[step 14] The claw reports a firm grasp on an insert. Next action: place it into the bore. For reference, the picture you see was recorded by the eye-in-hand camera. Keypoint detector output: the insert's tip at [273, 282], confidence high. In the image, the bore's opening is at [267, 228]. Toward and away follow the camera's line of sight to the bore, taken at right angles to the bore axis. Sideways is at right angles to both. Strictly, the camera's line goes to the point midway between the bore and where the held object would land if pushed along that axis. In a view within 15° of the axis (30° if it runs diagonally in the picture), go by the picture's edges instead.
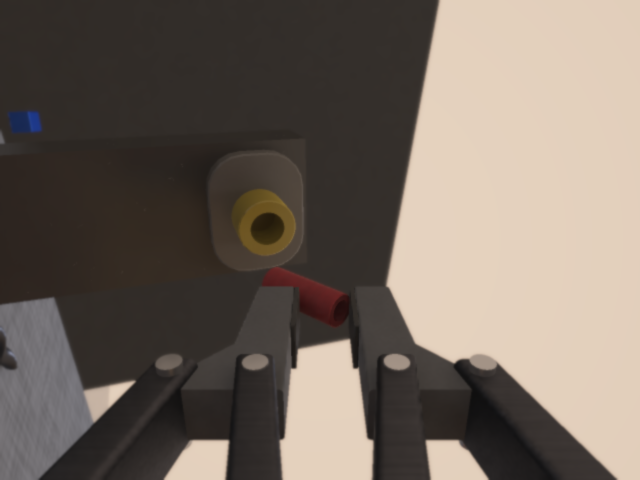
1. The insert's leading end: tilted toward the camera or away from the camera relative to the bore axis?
Toward
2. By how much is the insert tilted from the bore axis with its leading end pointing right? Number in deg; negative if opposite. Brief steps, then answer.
Leading end at [273, 282]
20 mm back along its center line: [329, 306]
If it were straight, that would be at [293, 318]
The difference has a component of 38.3 px right
At about 4.17 px/mm, that's 38.3 / 4.17 = 9.2 mm
Its tail end leans asin(9.2 / 20) = 27° that way, so its leading end points left
Final answer: -27
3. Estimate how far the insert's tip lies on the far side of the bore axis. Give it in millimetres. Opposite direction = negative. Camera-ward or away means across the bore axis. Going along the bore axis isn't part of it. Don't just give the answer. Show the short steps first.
Leading end at [273, 282], bore at [267, 228]
Gap along the axis ≈ 28.4 mm
Pushed straight in, it lands at [253, 244]
Its miss has a component of 6.6 px away from the camera
Scale that way ≈ 2.82 px/mm
Offset = 6.6 / 2.82 = 2.3 mm
Final answer: 2.3
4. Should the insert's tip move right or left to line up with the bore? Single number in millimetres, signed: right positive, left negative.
6.5
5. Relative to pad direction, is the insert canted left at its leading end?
Yes
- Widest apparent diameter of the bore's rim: 35 px
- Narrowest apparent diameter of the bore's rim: 32 px
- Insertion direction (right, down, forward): [-0.32, -0.35, 0.88]
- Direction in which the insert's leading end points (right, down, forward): [-0.76, -0.24, 0.61]
